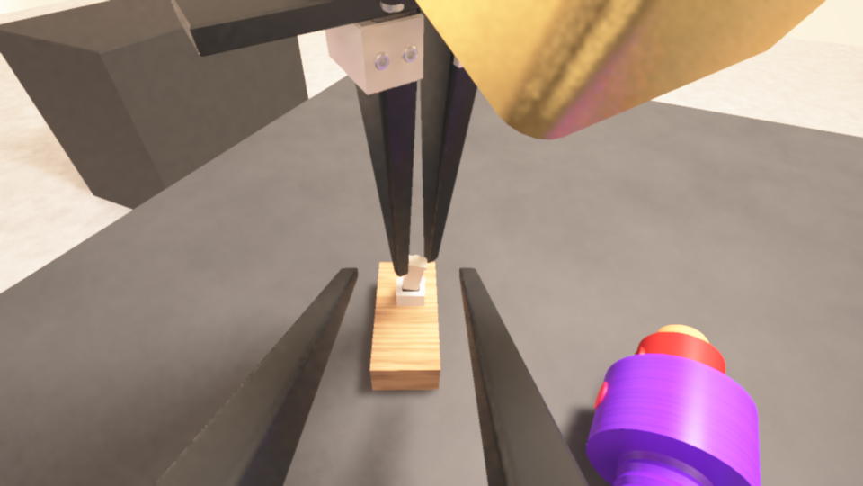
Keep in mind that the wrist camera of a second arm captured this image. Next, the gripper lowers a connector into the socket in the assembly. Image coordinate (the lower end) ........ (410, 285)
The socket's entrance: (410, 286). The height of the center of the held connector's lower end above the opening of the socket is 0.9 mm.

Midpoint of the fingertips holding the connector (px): (416, 265)
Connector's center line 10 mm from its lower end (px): (414, 272)
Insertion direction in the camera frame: [-0.03, 0.74, 0.67]
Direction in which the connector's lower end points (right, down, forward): [-0.22, 0.73, 0.65]
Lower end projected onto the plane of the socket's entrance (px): (410, 286)

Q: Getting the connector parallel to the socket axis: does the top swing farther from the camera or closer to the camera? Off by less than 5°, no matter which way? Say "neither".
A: neither

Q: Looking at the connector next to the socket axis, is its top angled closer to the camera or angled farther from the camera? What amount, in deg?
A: 0°

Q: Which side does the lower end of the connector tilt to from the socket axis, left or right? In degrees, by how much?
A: 11° left

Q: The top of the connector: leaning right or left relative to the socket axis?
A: Right

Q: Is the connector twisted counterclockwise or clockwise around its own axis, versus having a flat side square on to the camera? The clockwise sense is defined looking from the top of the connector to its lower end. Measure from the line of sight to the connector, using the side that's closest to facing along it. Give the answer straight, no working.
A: Counterclockwise

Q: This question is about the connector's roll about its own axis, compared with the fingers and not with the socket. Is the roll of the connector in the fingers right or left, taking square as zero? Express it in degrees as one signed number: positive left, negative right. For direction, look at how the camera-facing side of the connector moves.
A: +32
